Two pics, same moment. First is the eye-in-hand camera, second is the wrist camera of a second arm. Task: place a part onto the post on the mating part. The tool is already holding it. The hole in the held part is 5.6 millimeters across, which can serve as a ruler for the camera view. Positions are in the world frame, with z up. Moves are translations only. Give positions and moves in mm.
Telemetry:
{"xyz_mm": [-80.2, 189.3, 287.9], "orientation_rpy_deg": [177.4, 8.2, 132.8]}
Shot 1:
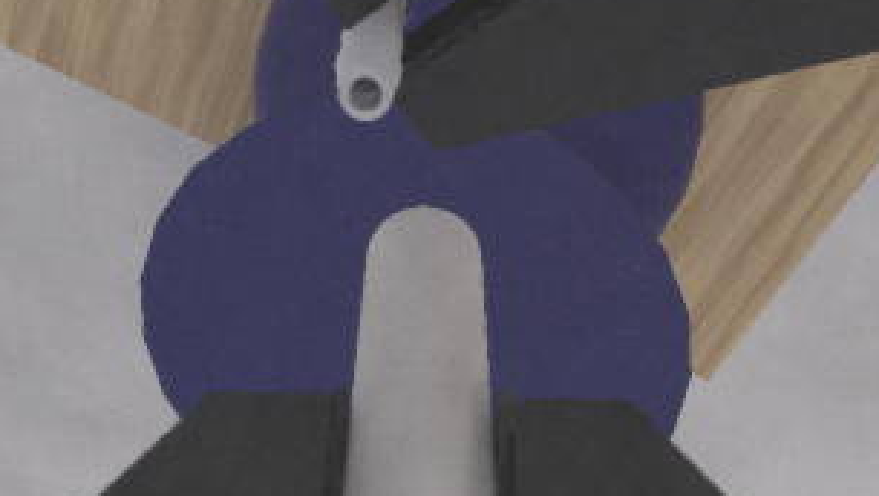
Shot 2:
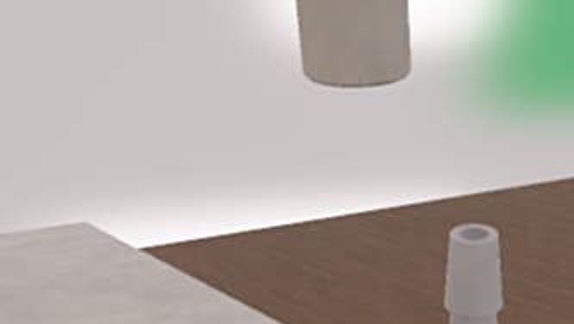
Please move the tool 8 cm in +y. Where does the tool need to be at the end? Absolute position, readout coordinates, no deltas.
[-80.2, 269.3, 287.9]
